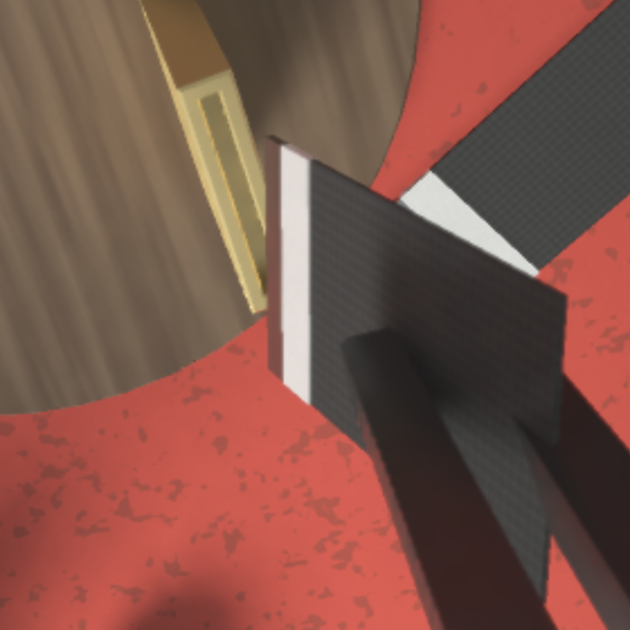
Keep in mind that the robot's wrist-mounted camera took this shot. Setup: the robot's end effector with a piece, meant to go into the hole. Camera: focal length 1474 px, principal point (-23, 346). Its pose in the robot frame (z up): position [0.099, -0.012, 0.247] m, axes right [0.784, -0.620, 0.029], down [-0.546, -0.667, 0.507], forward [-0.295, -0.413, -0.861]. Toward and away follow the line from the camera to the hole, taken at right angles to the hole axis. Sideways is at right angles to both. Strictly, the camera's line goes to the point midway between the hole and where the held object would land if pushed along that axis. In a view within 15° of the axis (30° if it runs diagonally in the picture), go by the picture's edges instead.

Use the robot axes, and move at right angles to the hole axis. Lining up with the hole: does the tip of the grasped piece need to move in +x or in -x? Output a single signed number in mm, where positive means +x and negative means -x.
-0.9
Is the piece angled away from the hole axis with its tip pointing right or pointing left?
Left
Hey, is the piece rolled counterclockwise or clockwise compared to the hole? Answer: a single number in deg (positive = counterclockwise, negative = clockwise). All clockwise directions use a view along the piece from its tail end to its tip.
-17
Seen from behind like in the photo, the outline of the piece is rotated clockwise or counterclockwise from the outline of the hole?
clockwise
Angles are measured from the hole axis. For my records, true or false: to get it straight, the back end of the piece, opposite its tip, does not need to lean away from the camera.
False
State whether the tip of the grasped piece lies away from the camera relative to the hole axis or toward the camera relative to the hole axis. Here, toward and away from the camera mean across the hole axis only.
Toward
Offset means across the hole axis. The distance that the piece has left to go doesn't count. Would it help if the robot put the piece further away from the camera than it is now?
Yes
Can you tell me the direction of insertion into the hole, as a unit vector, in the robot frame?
[0.00, 0.00, -1.00]
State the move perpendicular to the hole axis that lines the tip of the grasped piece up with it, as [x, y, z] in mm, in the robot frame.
[-0.9, -2.9, 0.0]
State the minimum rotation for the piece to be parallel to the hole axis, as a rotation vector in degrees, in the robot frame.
[-1, -15, 0]
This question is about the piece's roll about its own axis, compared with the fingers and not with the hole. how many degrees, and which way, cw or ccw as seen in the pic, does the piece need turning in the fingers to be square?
12° ccw
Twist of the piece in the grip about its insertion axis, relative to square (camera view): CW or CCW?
CW
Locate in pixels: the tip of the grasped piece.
(270, 255)
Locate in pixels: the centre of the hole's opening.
(242, 198)
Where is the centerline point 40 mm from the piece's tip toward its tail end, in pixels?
(476, 402)
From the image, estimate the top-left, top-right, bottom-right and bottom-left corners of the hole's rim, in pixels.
(200, 100), (219, 93), (282, 289), (264, 295)
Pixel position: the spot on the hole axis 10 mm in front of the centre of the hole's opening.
(258, 235)
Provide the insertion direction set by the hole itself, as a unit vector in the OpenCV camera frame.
[-0.03, -0.51, 0.86]
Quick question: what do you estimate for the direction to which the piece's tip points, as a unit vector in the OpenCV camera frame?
[-0.25, -0.36, 0.90]
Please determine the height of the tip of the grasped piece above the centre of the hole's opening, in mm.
20.7 mm
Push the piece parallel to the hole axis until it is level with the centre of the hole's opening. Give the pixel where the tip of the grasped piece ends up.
(235, 177)
